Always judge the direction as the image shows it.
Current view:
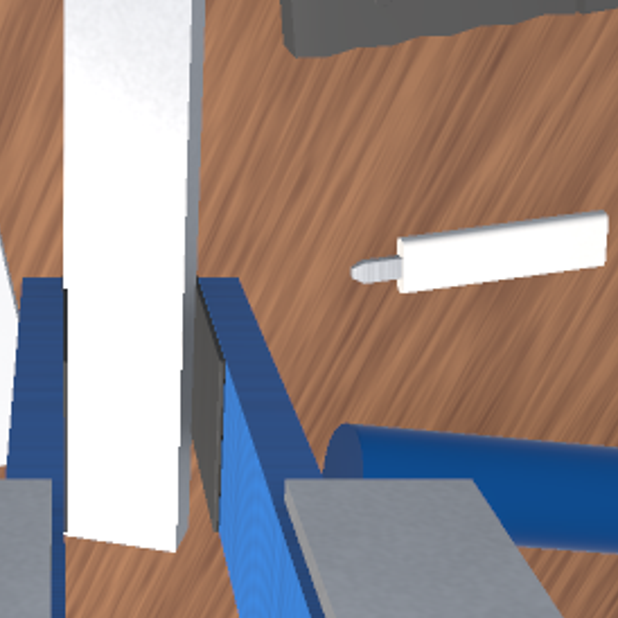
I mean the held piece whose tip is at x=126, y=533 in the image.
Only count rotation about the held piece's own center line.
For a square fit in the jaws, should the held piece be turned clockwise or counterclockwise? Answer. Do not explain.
Counterclockwise
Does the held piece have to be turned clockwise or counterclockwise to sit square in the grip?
Counterclockwise
